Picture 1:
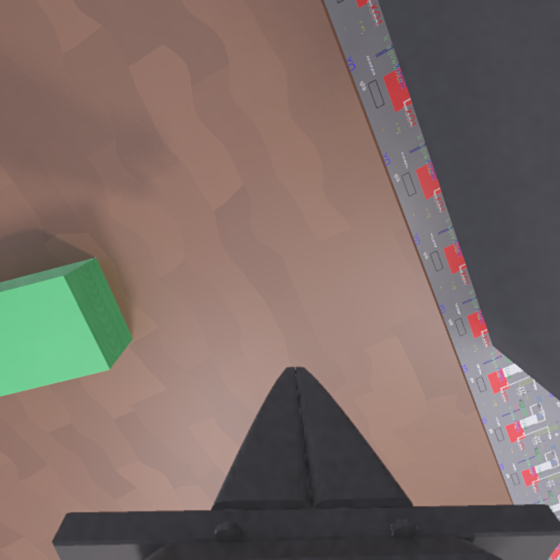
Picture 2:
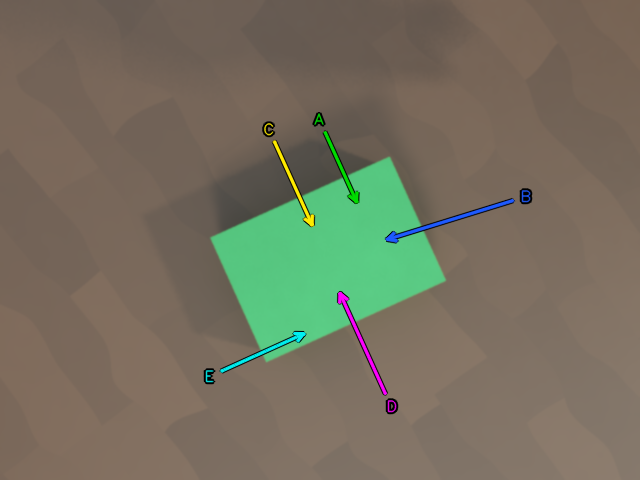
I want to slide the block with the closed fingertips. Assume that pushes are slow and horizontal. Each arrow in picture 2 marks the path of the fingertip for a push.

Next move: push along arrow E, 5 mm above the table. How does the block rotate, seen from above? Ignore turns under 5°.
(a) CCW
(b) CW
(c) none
a
